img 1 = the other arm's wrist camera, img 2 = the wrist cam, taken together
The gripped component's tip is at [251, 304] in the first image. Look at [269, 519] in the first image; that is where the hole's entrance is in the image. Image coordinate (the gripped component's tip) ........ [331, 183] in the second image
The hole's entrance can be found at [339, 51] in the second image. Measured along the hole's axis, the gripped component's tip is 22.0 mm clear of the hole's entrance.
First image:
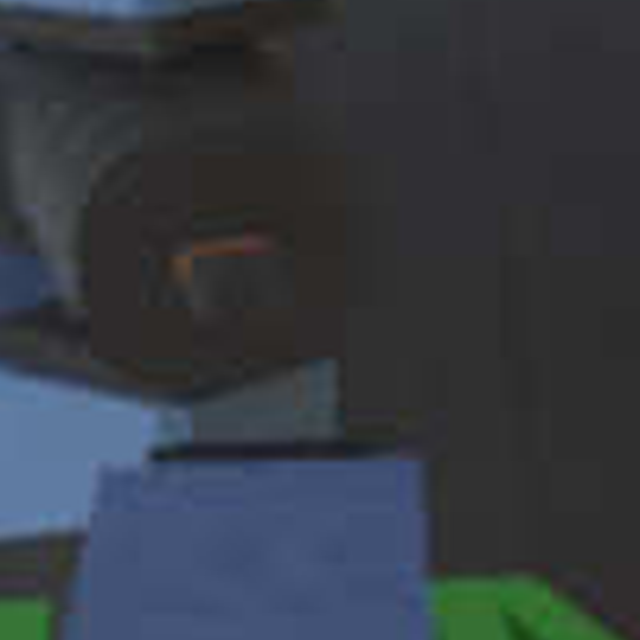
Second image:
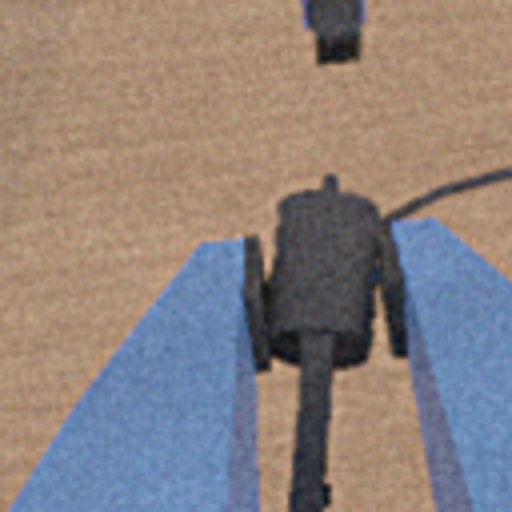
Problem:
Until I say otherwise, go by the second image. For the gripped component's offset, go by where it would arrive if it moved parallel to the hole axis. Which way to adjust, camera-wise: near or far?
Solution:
Far.
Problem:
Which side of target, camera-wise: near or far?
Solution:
Near.
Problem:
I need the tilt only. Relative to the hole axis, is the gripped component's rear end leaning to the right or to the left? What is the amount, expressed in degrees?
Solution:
8.4 degrees left
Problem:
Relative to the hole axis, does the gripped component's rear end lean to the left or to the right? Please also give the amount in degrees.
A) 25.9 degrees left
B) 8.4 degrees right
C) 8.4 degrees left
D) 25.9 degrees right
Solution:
C
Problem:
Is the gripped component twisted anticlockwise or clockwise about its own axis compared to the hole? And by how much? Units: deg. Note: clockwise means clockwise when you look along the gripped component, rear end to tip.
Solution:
0.4 degrees clockwise
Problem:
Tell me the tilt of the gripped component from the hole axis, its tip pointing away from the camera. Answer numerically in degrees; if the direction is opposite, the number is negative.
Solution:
+16.1
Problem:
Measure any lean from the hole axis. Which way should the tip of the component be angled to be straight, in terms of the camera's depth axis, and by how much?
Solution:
Toward the camera, 16.1°
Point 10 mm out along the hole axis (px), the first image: [274, 448]
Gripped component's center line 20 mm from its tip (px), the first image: [162, 161]
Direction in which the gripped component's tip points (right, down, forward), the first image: [0.23, 0.30, -0.93]
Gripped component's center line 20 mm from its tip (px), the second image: [322, 303]
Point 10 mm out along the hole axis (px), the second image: [346, 109]
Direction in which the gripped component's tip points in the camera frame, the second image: [0.08, -0.89, 0.44]
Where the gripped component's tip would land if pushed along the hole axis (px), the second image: [316, 50]
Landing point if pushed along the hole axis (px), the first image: [238, 439]
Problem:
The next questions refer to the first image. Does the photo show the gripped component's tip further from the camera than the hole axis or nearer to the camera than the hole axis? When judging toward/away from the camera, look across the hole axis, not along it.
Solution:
Nearer
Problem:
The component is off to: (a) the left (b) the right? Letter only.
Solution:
a
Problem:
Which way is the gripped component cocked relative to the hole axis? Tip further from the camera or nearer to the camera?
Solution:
Further
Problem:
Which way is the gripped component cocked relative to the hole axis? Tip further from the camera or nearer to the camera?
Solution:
Further
